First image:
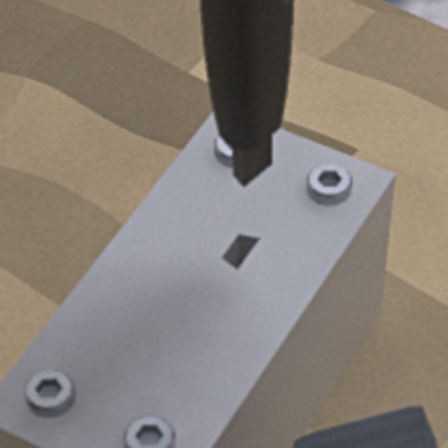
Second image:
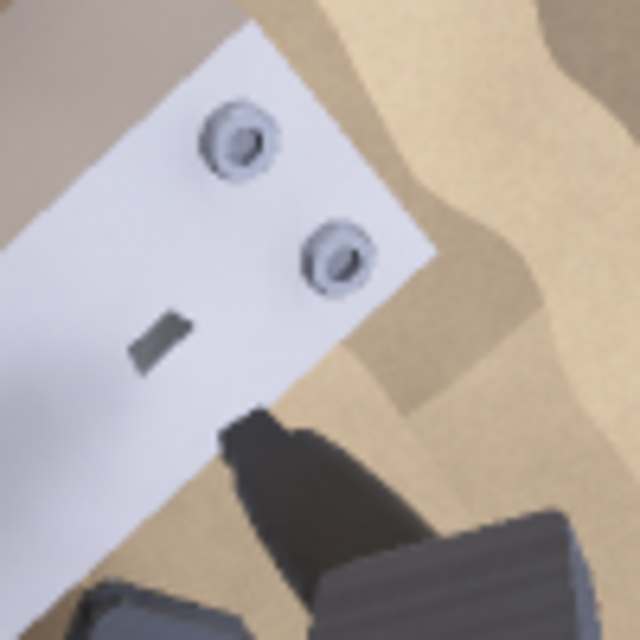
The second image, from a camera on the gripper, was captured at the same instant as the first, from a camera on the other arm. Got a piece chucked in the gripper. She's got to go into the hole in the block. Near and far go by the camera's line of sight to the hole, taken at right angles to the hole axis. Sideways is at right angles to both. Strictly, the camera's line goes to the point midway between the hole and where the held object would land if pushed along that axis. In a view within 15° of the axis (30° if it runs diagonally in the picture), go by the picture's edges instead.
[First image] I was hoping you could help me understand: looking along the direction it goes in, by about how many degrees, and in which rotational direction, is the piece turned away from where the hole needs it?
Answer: 13° clockwise
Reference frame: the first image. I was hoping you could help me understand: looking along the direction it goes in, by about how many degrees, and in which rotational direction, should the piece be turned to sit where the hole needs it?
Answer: 13° counterclockwise
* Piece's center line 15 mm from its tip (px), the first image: (248, 53)
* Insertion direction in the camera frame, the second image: [-0.38, -0.52, 0.77]
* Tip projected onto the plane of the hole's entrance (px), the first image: (252, 252)
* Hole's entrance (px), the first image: (239, 249)
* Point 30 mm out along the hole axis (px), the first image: (232, 26)
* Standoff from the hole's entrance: 12 mm
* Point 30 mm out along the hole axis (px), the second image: (343, 556)
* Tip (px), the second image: (244, 428)
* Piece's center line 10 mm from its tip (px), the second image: (307, 500)
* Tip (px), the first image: (251, 172)
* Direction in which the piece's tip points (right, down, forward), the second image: [-0.38, -0.51, 0.77]
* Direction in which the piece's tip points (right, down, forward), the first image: [0.01, 0.52, 0.86]
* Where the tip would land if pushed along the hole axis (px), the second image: (176, 349)
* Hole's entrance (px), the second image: (159, 340)
